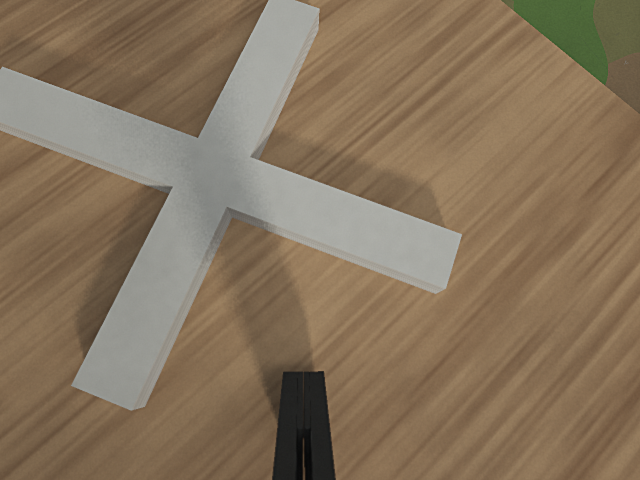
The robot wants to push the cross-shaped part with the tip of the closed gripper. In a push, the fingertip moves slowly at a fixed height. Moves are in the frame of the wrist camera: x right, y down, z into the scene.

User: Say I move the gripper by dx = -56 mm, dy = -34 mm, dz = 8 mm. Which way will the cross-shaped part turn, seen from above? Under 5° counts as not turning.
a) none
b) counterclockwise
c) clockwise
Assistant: c

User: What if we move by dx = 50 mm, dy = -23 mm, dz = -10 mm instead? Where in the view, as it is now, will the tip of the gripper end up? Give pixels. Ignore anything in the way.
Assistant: [483, 335]

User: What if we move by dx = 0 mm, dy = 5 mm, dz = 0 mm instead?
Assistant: [303, 422]
